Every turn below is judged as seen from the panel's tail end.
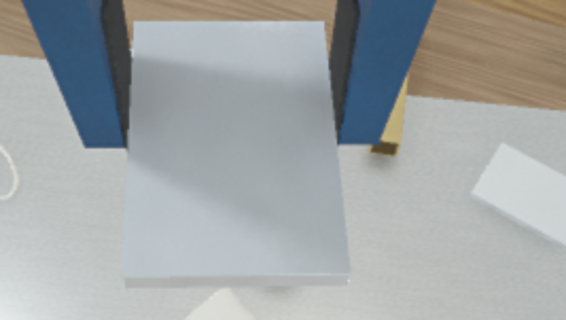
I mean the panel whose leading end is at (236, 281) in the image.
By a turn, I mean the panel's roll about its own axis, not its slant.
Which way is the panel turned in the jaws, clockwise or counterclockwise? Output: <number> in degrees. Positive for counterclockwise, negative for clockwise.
2
